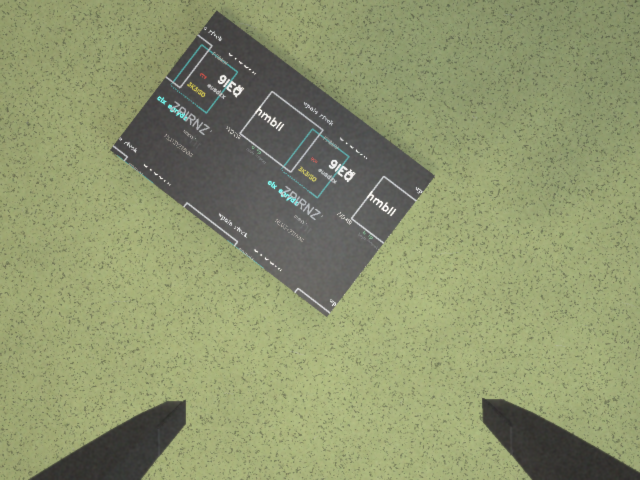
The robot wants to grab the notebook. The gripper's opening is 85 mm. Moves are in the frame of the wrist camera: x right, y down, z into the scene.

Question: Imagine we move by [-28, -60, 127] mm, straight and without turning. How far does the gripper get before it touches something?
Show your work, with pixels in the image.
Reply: Path of the gripper's tip: [333, 410] to [275, 218]
Height above the table: 145 mm to 20 mm
Nothing is in the way.
Answer: All the way

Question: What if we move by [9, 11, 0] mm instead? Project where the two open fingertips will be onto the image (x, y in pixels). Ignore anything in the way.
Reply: [218, 449] and [515, 448]
